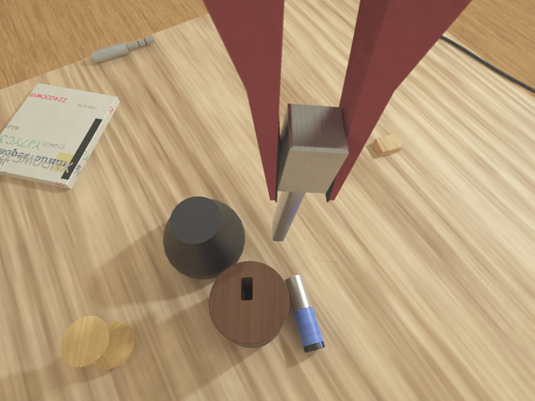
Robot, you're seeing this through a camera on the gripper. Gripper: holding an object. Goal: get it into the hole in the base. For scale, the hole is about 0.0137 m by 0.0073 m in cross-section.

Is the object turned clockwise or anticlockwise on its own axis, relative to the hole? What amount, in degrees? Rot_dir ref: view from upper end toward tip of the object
clockwise, 1 degree
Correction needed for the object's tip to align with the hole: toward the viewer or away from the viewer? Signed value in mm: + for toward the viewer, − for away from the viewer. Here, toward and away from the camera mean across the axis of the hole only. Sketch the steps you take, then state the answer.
Tip at (278, 230), hole at (246, 288)
Gap along the axis ≈ 18.8 mm
Pushed straight in, it lands at (277, 241)
Its miss has a component of 46.6 px away from the viewer
Scale that way ≈ 1.58 px/mm
Offset = 46.6 / 1.58 = 29.5 mm
Answer: 29.5
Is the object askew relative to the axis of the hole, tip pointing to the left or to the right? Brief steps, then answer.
Tip at (278, 230)
50 mm back along its center line: (292, 191)
If it were straight, that would be at (282, 189)
The difference has a component of 10.5 px to the right
At about 2.22 px/mm, that's 10.5 / 2.22 = 4.7 mm
Its upper end leans asin(4.7 / 50) = 5° that way, so its tip points to the left
Answer: left
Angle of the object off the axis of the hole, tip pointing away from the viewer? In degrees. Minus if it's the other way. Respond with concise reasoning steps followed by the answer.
If it were straight, the object would be seen about 22° from end-on
It's seen about 22° from end-on
Its upper end leans 22 - 22 = 0°
Answer: 0
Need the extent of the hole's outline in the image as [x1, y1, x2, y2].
[240, 277, 252, 300]
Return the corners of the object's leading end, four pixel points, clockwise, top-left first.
(272, 219), (283, 220), (284, 241), (272, 241)
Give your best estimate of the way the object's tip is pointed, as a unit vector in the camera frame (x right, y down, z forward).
[-0.10, 0.43, 0.90]
